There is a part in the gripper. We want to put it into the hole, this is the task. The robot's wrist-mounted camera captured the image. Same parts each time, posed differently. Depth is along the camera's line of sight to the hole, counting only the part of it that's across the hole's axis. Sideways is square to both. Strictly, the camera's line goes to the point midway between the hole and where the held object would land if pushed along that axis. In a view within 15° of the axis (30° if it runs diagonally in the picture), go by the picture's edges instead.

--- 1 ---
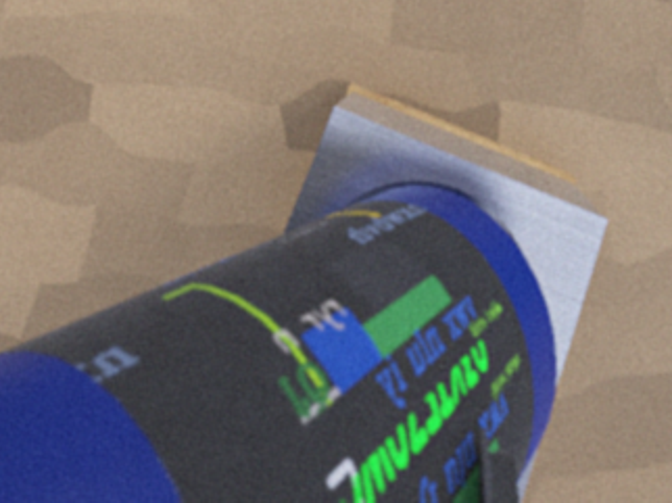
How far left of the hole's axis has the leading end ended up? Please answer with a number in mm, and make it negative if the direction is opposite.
-3.3

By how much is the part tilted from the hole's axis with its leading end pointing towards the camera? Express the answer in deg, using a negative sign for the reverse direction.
0

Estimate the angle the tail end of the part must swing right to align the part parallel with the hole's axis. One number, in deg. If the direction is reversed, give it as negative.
28

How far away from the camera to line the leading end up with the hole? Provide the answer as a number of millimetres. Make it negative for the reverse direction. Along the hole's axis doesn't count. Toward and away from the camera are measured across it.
2.3

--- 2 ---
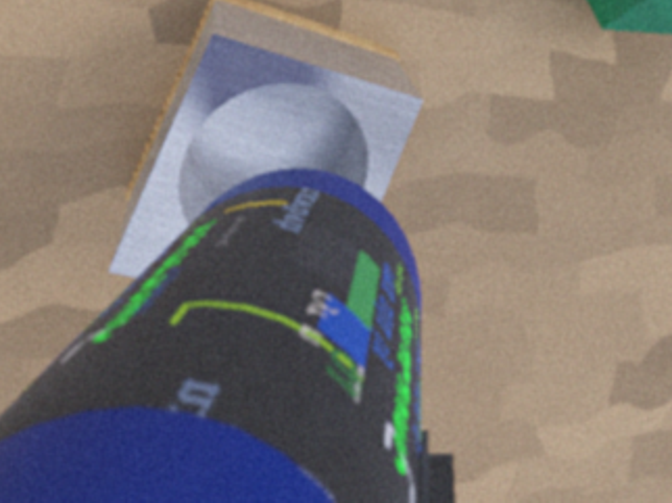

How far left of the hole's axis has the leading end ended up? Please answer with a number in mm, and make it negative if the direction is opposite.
-0.4

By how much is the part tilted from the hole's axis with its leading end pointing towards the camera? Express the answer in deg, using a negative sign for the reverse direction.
-16

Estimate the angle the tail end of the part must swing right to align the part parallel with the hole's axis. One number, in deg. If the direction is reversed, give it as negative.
14

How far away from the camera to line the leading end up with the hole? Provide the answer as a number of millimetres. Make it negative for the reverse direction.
3.2

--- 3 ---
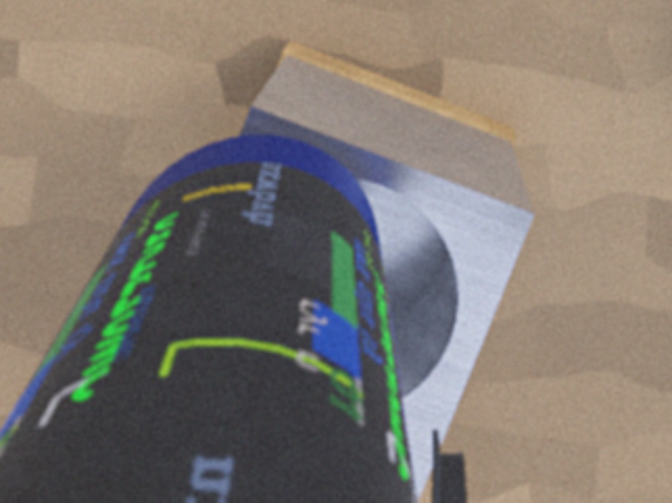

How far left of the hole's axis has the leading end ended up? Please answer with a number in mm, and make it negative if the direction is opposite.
17.5

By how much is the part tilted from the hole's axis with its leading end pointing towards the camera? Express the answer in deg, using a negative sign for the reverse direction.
-3

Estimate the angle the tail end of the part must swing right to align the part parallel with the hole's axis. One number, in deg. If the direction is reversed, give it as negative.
-8

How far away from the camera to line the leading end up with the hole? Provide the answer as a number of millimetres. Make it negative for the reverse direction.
7.6

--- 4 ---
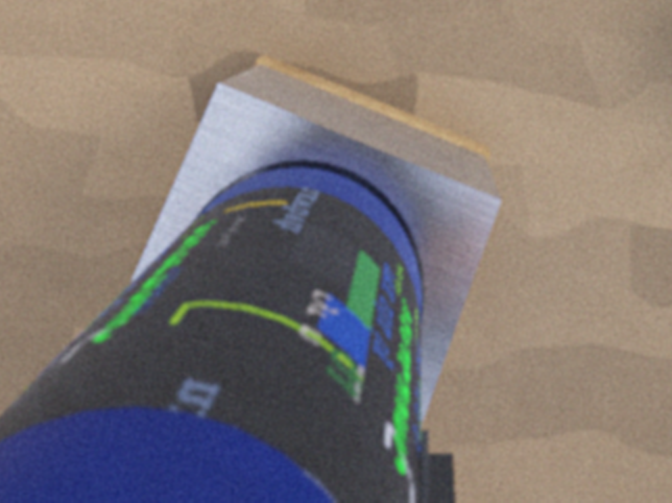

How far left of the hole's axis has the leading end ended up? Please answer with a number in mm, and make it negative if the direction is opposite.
0.0

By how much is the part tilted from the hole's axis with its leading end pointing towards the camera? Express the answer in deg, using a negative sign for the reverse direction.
0

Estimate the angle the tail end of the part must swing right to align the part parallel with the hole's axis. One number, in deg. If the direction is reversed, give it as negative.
0

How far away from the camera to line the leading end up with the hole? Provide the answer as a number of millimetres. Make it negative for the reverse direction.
0.0

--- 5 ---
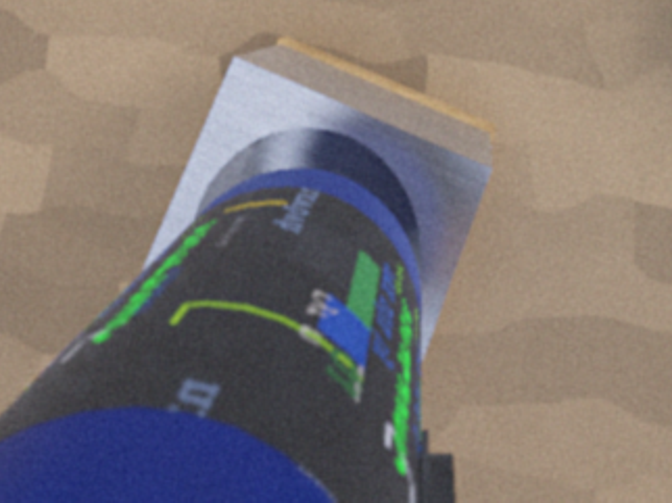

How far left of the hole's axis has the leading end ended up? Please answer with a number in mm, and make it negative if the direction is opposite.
-1.8

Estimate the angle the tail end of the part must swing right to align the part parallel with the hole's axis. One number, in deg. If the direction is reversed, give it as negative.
-5

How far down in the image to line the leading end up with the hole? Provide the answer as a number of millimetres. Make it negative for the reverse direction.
-3.7
